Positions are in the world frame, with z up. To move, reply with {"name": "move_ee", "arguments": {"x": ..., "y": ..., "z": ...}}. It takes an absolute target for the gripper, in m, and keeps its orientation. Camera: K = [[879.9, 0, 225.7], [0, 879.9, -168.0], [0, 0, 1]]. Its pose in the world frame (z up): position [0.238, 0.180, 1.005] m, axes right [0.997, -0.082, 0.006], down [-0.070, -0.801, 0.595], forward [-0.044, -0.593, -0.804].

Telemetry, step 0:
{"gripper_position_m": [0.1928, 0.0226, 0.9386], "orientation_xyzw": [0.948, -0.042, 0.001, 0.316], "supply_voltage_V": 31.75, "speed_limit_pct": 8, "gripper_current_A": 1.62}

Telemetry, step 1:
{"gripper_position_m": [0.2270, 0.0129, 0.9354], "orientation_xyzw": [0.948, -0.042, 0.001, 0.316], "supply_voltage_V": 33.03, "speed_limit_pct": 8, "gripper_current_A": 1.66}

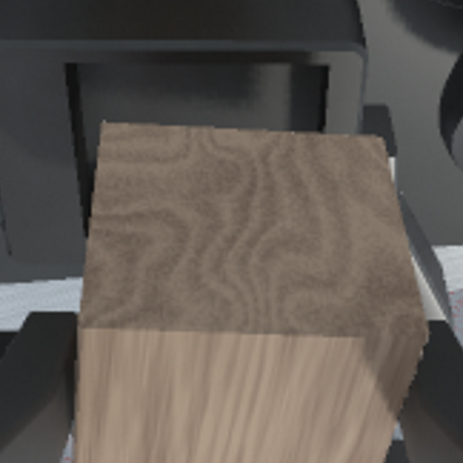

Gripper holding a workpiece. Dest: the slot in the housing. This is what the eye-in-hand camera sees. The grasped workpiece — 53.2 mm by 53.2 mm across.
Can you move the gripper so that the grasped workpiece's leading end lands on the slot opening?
{"name": "move_ee", "arguments": {"x": 0.2202, "y": 0.0103, "z": 0.9188}}
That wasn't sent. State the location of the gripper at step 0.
[0.1928, 0.0226, 0.9386]
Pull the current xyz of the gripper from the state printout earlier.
[0.2270, 0.0129, 0.9354]
